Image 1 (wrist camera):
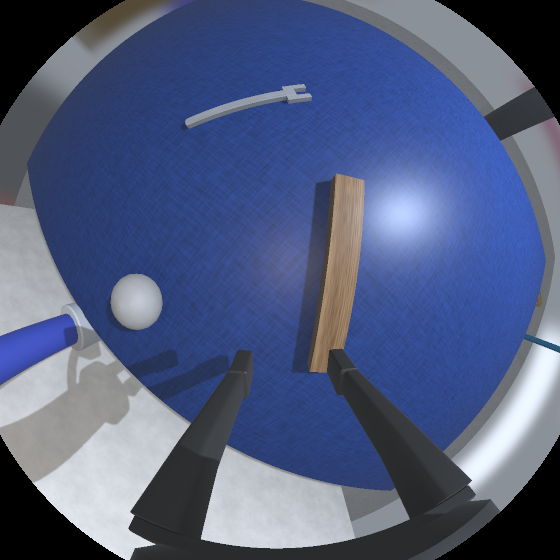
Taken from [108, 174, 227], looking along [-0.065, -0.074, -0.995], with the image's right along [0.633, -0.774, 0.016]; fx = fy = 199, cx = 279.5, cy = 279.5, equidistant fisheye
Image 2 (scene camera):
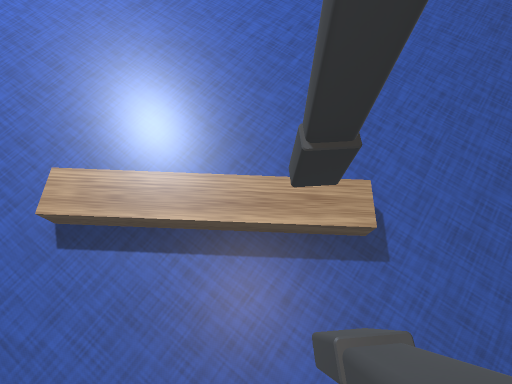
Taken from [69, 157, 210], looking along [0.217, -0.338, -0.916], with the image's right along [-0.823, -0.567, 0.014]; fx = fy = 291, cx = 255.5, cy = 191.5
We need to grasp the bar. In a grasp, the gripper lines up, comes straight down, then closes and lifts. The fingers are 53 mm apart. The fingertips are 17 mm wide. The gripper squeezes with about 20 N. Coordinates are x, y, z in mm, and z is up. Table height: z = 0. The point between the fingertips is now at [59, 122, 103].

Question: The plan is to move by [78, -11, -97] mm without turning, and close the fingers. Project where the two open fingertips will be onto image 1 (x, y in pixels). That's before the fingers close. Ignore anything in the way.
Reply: [313, 275] and [356, 276]

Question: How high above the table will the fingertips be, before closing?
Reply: 6 mm

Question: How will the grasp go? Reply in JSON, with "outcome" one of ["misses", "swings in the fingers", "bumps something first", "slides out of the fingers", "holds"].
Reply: {"outcome": "holds"}

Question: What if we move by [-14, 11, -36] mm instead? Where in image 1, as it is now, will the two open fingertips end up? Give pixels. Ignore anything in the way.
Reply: [238, 345] and [298, 346]

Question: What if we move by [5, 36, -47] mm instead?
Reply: [230, 310] and [289, 310]
